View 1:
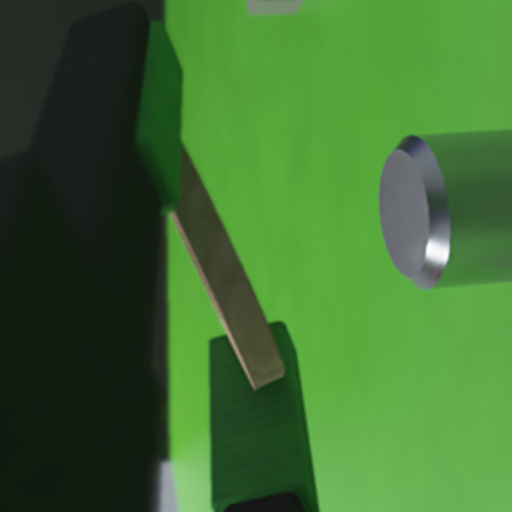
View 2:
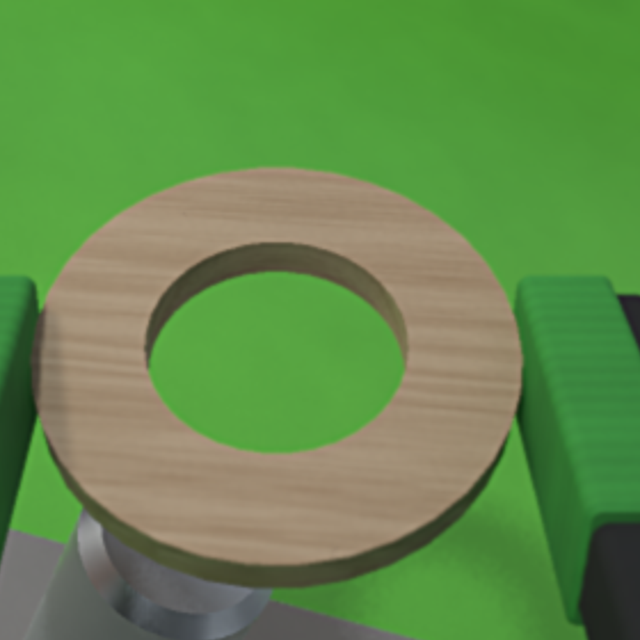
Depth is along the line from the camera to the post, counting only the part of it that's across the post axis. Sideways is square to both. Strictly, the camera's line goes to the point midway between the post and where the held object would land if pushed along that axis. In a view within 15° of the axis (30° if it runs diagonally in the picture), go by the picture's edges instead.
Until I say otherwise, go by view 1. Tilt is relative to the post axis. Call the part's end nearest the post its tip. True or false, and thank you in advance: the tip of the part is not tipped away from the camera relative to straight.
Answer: True
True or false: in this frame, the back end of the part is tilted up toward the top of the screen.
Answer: False
